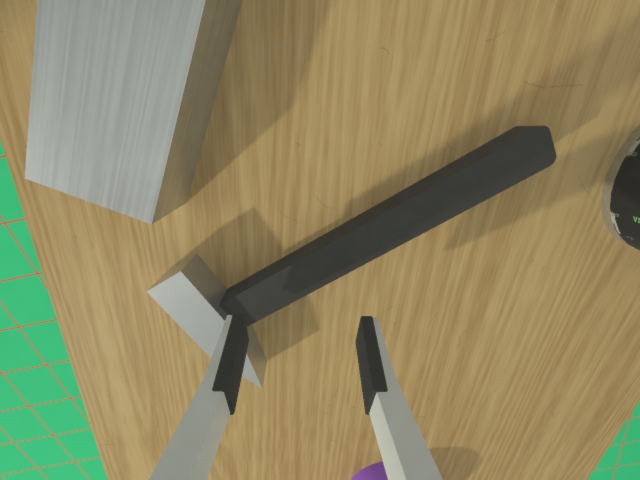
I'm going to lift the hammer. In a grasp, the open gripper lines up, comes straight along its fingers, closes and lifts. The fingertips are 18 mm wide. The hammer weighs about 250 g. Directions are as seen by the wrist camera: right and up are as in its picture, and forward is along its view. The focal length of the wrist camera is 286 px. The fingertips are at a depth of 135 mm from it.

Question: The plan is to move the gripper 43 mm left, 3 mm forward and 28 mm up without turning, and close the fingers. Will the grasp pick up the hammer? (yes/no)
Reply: no
